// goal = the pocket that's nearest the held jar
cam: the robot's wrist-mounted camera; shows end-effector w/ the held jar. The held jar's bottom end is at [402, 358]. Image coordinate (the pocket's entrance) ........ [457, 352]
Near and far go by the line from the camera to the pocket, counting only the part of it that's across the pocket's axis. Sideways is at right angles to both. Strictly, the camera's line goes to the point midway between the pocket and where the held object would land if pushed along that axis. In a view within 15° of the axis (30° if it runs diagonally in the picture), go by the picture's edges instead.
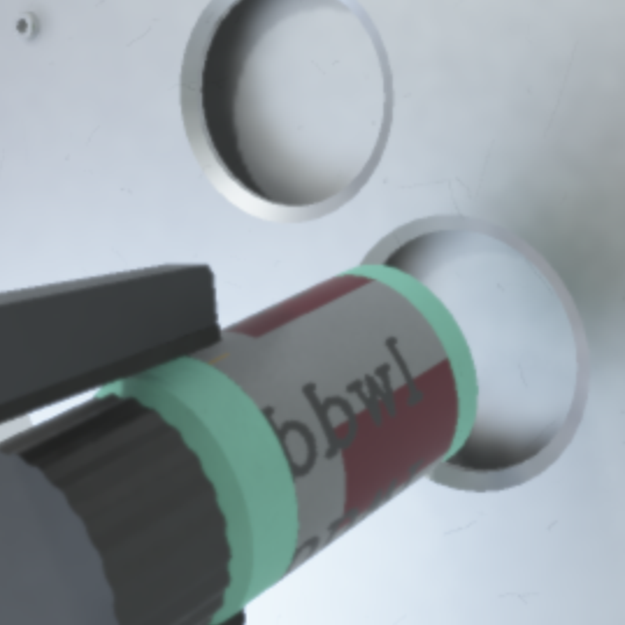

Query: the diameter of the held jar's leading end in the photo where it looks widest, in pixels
174
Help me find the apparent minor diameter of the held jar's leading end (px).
122
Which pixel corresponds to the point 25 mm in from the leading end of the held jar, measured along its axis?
[245, 451]
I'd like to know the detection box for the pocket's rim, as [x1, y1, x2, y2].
[353, 231, 573, 474]
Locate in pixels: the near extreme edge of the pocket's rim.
[556, 302]
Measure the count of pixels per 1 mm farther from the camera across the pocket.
7.1
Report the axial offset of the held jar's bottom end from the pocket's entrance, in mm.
13
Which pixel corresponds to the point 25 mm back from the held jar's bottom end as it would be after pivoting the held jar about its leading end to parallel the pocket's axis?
[274, 421]
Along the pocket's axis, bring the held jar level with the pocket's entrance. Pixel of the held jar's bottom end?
[455, 332]
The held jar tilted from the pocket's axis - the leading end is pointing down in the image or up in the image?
Up
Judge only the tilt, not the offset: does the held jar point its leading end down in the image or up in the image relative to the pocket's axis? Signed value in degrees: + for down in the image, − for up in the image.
-3
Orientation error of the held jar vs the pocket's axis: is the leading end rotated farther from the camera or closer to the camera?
Closer
